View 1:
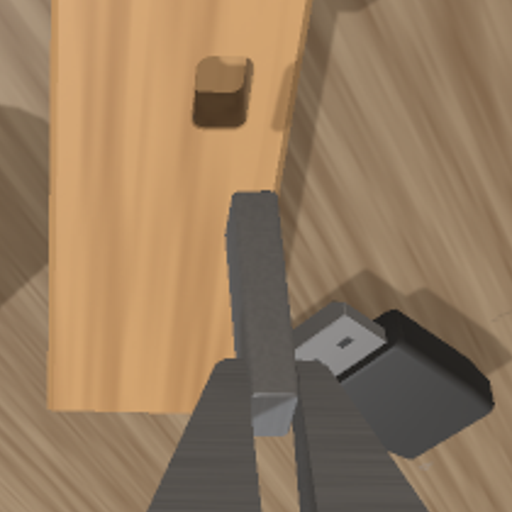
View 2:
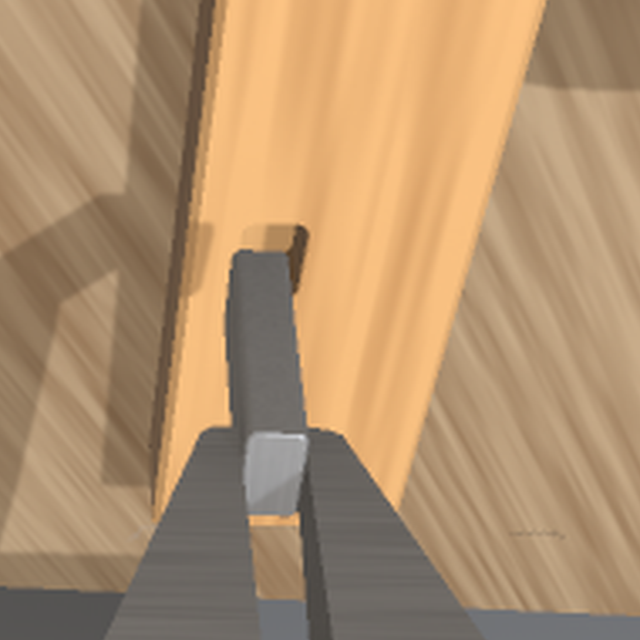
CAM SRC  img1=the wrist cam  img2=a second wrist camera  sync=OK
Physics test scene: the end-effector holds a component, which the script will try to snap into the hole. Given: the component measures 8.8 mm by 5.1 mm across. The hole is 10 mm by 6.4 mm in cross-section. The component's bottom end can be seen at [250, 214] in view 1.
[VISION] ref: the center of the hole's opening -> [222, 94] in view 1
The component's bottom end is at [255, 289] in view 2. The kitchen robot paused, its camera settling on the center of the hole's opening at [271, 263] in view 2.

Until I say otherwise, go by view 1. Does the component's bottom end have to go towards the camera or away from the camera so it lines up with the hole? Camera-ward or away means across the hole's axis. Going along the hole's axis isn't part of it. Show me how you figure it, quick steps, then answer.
View 1: leading end at [250, 214], hole at [222, 94]
View 2: leading end at [255, 289], hole at [271, 263]
Let g be the gap along the axis, d the offset away from view 1's camera, and s the offset to the right in view 1
s ≈ 1.9 mm
In view 1 it looks 13.7 mm out along the axis: 0.61 g + 0.79 d - 0.01 s = 13.7
In view 2 it looks 2.2 mm out along the axis: 0.68 g - 0.73 d - 0.02 s = 2.2
Solving: g = 12.0 mm, d = 8.1 mm
So: towards
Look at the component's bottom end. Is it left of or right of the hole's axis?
right
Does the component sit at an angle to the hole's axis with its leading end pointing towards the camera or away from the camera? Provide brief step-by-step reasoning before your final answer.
Leading end at [250, 214]
20 mm back along its center line: [264, 359]
If it were straight, that would be at [262, 341]
The difference has a component of 20.3 px away from the camera
At about 6.3 px/mm, that's 20.3 / 6.3 = 3.2 mm
Its rear end leans asin(3.2 / 20) = 9° that way, so its leading end points towards the camera
So: towards
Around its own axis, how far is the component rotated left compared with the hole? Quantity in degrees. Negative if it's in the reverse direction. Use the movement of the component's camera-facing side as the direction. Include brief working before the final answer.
Across its leading end, its midline runs from [228, 214] to [272, 214]
Matched to the hole, that would run from [228, 214] to [272, 214]
So it's rolled about 0°
So: 0
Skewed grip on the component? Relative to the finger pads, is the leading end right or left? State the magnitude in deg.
left, 2°
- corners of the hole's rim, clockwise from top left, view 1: [199, 57], [255, 58], [245, 129], [191, 128]
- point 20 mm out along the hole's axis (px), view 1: [232, 210]
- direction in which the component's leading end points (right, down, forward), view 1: [0.00, -0.87, 0.49]
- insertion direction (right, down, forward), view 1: [0.03, -0.79, 0.62]
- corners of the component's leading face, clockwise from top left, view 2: [232, 247], [288, 250], [277, 329], [222, 326]
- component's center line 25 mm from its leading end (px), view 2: [270, 460]
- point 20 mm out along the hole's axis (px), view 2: [286, 409]
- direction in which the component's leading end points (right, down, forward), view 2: [0.06, -0.68, 0.73]
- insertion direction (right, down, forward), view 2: [0.03, -0.79, 0.62]
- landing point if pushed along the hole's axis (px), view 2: [246, 203]
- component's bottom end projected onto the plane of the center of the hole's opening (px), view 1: [244, 147]
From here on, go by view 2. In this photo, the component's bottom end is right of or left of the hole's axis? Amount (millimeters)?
left, 1.8 mm
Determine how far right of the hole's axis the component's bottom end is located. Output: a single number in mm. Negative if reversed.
-1.8
